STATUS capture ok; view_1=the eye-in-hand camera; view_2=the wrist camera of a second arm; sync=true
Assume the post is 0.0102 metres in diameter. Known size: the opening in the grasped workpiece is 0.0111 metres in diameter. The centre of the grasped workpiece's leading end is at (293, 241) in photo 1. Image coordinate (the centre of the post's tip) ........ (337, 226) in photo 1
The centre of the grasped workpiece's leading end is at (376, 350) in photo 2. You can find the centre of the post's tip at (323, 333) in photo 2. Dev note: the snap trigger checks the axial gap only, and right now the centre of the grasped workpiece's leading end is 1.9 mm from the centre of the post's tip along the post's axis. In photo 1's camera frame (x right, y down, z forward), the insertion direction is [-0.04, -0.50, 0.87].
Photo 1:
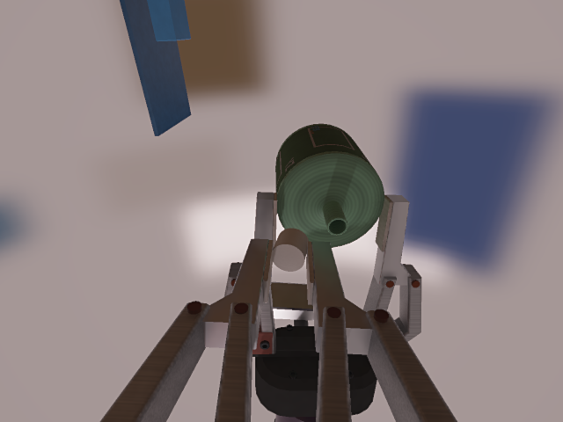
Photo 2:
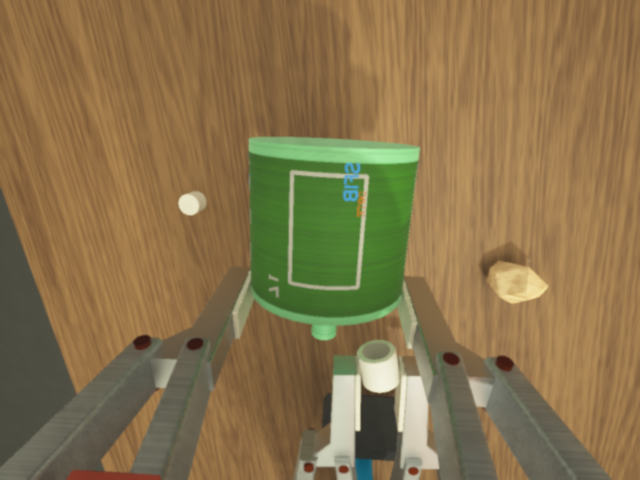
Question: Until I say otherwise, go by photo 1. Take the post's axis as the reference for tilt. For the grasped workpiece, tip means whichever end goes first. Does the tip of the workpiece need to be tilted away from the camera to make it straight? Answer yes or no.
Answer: no
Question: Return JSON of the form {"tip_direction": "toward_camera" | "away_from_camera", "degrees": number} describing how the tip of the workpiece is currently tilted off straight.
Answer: {"tip_direction": "away_from_camera", "degrees": 3}
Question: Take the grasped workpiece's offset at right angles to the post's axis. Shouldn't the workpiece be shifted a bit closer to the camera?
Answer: Yes
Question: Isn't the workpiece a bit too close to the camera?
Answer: No
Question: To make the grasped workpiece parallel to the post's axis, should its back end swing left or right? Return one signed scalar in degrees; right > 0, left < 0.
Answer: 14
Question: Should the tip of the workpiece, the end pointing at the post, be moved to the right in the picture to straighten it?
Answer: No
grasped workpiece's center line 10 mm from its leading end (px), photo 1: (289, 253)
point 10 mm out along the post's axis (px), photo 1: (341, 239)
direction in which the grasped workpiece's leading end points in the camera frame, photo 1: [0.20, -0.49, 0.85]
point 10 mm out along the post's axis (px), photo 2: (322, 353)
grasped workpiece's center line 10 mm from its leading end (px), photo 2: (379, 371)
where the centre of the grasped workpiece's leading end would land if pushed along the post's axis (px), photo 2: (376, 346)
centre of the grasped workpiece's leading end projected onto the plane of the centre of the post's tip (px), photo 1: (293, 238)
